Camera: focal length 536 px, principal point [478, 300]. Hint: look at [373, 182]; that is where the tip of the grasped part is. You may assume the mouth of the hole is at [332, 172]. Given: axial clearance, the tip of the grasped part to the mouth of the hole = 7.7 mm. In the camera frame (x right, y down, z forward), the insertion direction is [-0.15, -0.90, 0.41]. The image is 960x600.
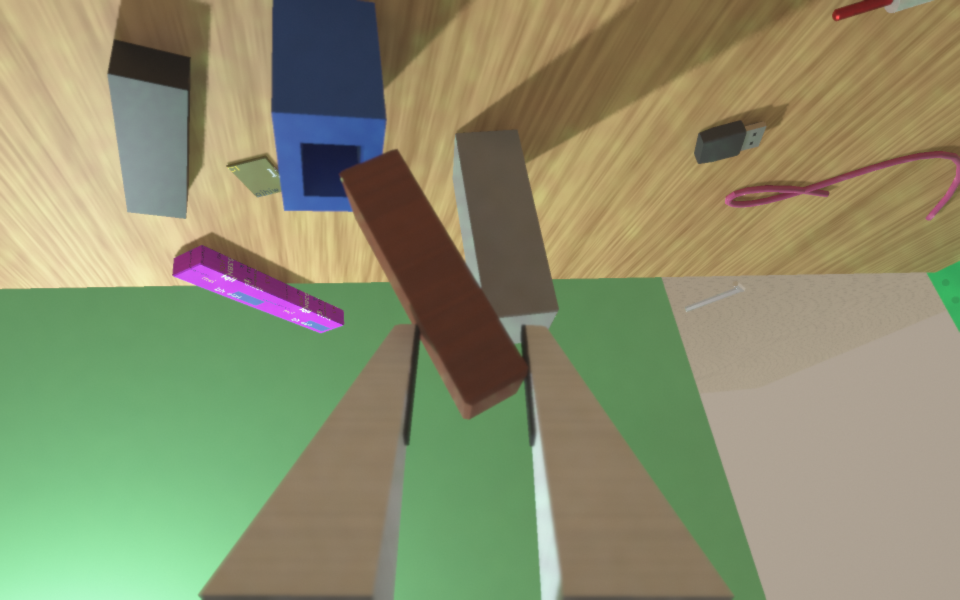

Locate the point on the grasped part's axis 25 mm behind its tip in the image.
[413, 253]
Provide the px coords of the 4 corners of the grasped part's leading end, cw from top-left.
[342, 170], [391, 149], [399, 192], [356, 211]
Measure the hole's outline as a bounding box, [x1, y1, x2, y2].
[299, 142, 364, 197]
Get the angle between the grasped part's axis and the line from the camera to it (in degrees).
57
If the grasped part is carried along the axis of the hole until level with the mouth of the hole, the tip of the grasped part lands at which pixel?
[371, 160]
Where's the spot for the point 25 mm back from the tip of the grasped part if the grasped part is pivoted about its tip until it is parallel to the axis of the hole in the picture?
[379, 259]
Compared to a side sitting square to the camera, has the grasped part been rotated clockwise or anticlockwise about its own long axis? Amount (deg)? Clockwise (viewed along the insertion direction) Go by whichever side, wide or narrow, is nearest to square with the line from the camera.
9° clockwise
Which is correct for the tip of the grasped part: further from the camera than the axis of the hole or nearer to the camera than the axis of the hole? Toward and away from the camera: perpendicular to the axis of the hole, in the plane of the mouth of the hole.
Nearer
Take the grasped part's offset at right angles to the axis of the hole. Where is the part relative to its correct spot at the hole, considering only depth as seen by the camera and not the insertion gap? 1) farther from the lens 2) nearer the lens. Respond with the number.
2
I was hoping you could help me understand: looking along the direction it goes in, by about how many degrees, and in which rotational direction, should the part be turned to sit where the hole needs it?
13° clockwise
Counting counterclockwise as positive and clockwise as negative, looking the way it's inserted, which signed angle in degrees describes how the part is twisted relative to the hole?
13°
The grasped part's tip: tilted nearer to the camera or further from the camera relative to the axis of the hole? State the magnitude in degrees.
1° nearer
